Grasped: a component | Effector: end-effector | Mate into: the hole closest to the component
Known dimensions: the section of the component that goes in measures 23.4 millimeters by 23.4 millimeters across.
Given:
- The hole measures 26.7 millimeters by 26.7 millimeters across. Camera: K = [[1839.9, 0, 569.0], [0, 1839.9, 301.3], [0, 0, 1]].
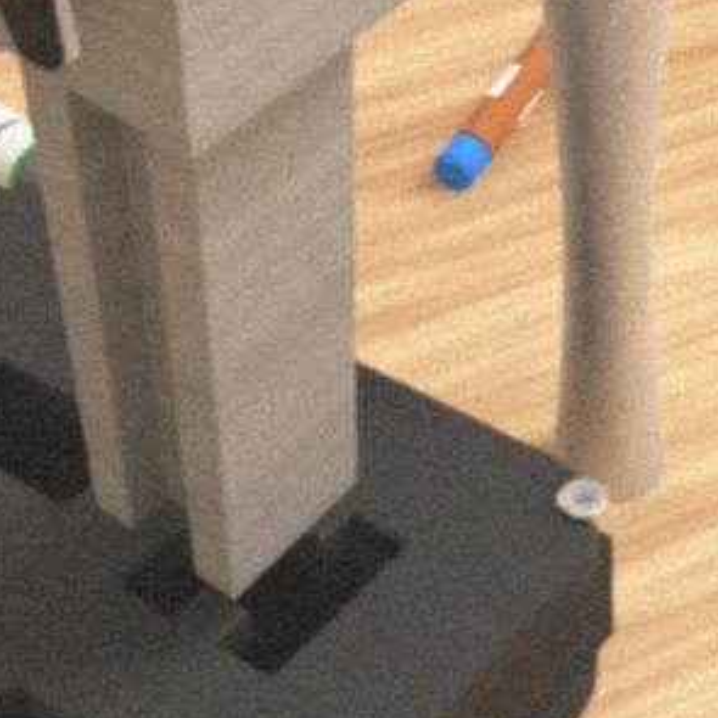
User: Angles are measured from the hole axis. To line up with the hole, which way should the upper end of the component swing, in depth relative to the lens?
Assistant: Away from the lens
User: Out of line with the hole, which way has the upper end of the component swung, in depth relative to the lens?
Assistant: Toward the lens
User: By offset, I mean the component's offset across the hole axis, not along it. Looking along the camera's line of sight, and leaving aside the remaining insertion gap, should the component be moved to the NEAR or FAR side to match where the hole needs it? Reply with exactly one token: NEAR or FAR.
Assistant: NEAR
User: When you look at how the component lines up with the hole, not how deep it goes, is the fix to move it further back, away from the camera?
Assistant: No
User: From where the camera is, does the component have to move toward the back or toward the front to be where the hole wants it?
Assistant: front
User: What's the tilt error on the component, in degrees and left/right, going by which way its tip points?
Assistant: 3.8° left
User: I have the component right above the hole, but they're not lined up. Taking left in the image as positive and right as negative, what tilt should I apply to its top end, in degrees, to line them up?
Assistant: 3.8°
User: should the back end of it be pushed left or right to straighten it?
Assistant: left
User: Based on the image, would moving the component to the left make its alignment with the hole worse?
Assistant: Yes
